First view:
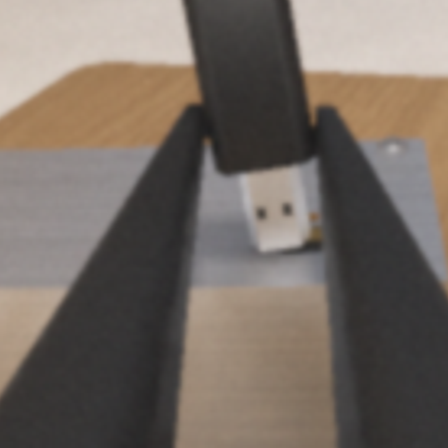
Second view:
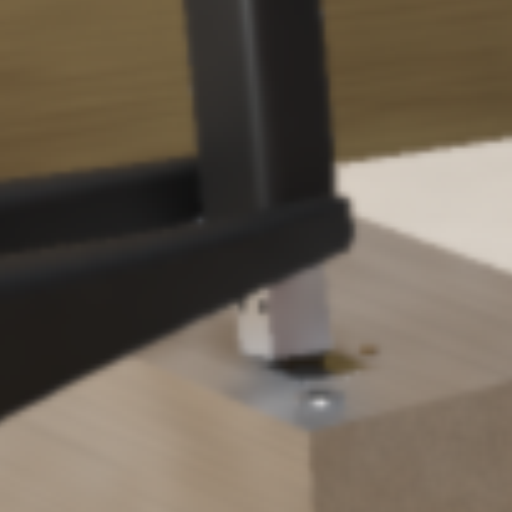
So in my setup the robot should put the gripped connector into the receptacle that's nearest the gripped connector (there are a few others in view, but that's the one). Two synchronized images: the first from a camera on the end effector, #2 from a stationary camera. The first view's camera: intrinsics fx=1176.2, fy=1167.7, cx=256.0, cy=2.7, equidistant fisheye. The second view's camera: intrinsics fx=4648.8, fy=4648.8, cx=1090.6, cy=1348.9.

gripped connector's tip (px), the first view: [281, 239]
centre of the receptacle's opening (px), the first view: [312, 238]
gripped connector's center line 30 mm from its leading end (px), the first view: [243, 31]
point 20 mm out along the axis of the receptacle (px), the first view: [305, 104]
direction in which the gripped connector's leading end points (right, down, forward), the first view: [0.17, 0.97, 0.18]
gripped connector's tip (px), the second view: [283, 352]
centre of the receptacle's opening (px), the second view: [317, 365]
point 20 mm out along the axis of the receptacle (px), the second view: [306, 184]
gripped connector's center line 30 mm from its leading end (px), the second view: [258, 72]
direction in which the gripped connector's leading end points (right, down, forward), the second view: [0.02, 0.92, 0.38]
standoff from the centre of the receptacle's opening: 1 mm
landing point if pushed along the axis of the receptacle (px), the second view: [283, 359]
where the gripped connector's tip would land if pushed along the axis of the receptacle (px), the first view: [281, 244]
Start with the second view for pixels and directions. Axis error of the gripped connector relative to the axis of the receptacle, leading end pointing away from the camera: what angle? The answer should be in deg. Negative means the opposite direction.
-7.3
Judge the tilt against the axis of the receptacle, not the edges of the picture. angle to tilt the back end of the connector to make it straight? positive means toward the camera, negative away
+7.3°
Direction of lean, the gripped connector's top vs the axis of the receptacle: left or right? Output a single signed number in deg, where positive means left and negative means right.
1.2
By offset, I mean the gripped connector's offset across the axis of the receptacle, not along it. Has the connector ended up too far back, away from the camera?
Yes
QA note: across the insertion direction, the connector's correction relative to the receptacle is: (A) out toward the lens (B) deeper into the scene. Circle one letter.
A
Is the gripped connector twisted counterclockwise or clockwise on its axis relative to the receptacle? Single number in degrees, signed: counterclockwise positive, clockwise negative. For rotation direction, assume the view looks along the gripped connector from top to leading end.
3.3
